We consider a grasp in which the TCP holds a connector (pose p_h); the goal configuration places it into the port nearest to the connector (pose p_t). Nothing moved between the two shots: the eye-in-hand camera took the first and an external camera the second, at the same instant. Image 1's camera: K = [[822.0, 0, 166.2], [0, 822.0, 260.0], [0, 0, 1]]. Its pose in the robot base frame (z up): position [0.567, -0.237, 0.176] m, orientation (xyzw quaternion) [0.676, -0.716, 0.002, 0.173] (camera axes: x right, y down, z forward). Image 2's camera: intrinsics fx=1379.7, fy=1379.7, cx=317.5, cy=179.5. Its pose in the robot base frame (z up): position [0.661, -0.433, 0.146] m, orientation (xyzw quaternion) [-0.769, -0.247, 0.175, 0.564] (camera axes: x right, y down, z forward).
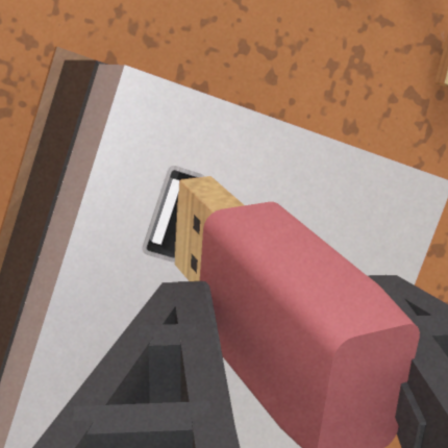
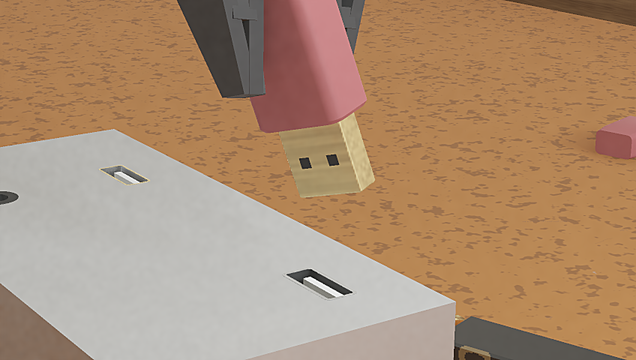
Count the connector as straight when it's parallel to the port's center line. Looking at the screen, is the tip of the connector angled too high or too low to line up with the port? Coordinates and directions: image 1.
Too high
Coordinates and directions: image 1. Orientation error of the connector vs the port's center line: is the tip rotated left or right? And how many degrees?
left, 10°
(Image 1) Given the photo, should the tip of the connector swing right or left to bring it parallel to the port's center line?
right
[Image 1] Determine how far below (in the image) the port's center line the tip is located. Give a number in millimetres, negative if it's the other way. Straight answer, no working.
-2
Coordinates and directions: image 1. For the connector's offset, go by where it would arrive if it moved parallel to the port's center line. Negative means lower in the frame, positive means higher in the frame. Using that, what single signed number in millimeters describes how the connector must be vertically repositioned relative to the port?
-2 mm
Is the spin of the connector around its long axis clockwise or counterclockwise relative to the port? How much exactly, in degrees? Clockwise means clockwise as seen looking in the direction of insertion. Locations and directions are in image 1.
counterclockwise, 22°
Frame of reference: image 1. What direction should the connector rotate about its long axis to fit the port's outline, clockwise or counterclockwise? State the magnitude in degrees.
clockwise, 22°
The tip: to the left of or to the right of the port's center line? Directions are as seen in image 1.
left
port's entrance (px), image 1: (173, 214)
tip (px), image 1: (192, 221)
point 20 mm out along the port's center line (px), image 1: (216, 243)
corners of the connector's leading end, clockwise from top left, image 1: (178, 179), (211, 174), (205, 259), (173, 265)
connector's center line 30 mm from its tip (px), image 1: (323, 353)
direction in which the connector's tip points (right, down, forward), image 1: [-0.40, -0.47, 0.79]
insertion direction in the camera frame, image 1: [-0.25, -0.23, 0.94]
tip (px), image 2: (337, 189)
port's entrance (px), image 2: (319, 283)
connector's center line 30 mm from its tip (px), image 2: (278, 6)
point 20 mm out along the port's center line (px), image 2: (320, 162)
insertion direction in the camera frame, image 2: [-0.01, 0.95, 0.30]
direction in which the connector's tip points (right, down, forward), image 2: [0.30, 0.92, 0.27]
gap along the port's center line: 16 mm
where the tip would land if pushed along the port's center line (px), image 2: (336, 283)
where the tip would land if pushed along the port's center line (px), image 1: (161, 200)
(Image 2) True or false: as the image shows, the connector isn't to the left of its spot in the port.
True
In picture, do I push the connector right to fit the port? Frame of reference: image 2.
No
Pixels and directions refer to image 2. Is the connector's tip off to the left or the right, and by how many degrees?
The right, 18°
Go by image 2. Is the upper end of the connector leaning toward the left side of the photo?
Yes
